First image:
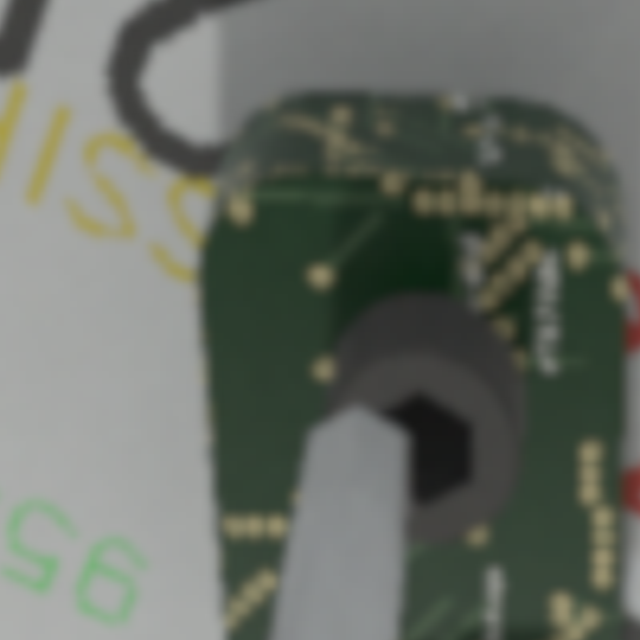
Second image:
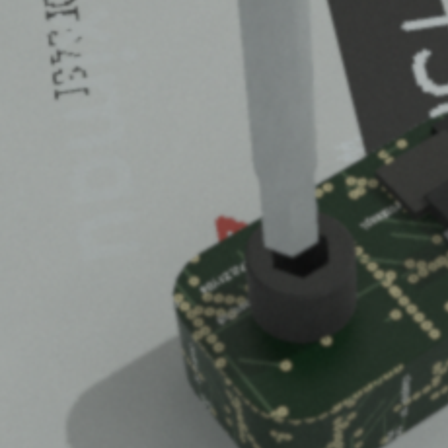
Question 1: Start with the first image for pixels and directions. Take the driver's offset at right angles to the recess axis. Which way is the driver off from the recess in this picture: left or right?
left
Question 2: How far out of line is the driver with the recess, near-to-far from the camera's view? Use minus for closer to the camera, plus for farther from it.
-2.2 mm
